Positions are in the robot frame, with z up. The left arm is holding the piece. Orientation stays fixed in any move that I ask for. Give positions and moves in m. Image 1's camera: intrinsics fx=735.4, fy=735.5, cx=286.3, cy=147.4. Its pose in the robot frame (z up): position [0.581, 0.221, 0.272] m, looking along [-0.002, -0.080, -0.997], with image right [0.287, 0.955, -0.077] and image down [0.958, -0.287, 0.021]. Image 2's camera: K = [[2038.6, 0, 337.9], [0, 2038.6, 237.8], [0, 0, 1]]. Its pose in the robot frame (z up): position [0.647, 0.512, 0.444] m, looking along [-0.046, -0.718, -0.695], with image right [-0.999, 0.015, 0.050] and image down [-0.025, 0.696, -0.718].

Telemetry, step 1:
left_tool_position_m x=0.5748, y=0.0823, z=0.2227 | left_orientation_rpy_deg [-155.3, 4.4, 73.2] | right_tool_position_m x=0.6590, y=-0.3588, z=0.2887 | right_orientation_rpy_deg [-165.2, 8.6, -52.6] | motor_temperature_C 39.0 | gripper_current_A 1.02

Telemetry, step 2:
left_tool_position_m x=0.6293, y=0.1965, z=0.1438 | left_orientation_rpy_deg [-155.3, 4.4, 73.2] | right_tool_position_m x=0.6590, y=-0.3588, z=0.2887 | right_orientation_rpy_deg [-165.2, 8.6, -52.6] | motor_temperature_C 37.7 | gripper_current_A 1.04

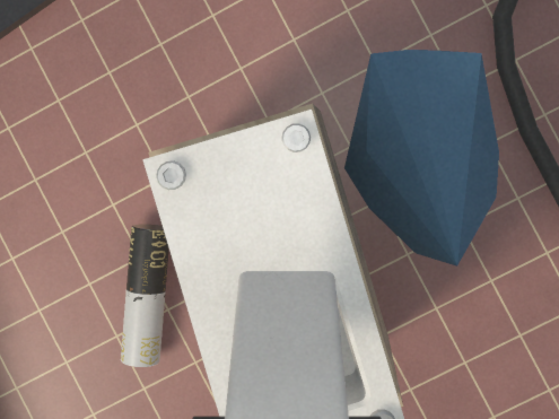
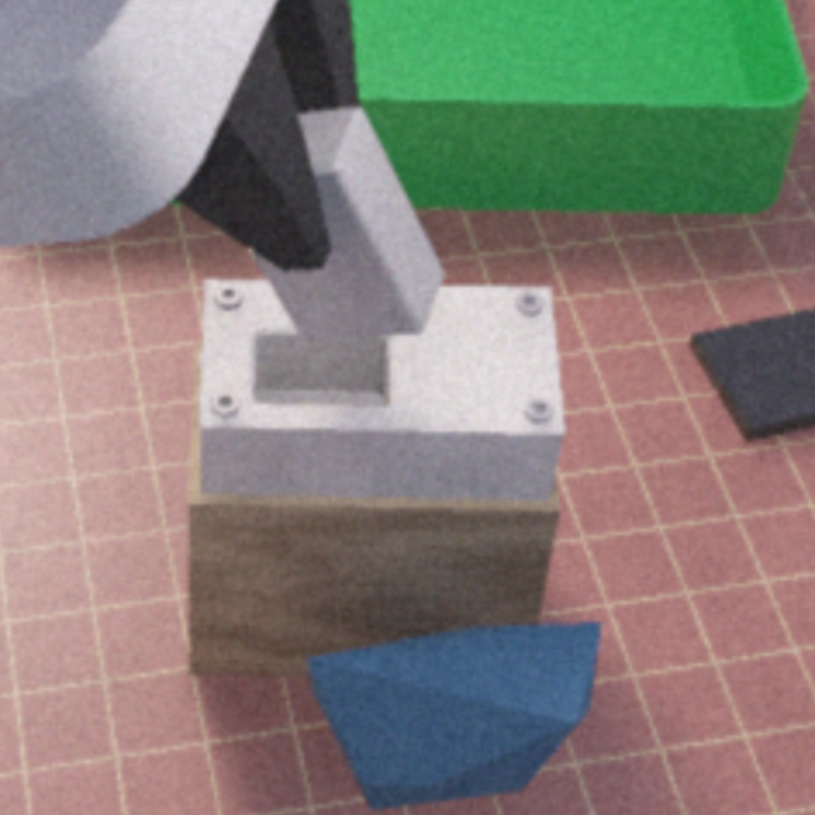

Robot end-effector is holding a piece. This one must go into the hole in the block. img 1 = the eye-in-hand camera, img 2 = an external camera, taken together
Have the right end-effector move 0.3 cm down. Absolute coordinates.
x=0.6590, y=-0.3588, z=0.2857
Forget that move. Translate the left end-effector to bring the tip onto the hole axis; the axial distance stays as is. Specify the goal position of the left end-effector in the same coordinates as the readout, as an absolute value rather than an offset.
x=0.6400, y=0.1993, z=0.1435
